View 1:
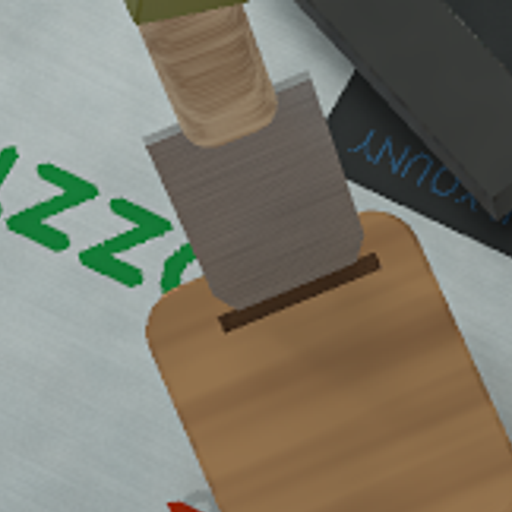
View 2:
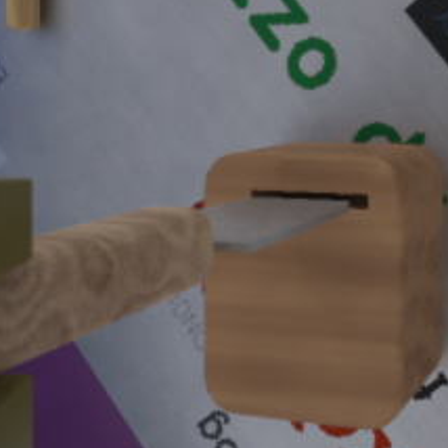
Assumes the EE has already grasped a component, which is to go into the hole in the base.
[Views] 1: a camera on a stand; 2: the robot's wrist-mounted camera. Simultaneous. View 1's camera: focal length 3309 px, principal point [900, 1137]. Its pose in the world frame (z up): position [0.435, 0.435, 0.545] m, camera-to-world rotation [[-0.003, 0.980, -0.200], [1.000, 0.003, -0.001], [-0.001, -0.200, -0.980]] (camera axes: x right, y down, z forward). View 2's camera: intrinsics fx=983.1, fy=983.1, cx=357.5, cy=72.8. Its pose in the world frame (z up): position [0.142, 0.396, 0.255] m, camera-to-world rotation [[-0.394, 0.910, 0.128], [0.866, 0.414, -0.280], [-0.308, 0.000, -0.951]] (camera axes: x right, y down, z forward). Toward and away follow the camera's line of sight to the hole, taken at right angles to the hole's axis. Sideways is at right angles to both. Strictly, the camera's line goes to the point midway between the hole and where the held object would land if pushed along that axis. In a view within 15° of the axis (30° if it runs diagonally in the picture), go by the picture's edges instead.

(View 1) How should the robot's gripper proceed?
It's lined up and straight, so push it straight in.
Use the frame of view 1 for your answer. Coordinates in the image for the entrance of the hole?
[299, 292]
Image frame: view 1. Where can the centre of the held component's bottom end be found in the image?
[296, 284]
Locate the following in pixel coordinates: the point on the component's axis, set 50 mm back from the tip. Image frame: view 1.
[234, 126]
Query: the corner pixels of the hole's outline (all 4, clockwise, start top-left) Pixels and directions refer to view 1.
[217, 316], [374, 251], [382, 268], [224, 333]
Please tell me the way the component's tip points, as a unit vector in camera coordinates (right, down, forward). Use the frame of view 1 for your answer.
[0.00, 0.20, 0.98]
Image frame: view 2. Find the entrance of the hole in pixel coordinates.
[308, 199]
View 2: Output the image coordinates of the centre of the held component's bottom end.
[304, 201]
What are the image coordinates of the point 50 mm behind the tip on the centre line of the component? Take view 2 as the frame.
[194, 238]
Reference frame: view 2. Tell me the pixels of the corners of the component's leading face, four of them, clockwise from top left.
[261, 197], [348, 201], [348, 204], [261, 200]
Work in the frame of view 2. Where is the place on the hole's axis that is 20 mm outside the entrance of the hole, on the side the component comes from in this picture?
[272, 211]
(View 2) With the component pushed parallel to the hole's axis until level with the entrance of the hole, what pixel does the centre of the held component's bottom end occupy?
[308, 199]
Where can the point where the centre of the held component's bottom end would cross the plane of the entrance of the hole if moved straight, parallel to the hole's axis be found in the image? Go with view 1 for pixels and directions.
[299, 292]
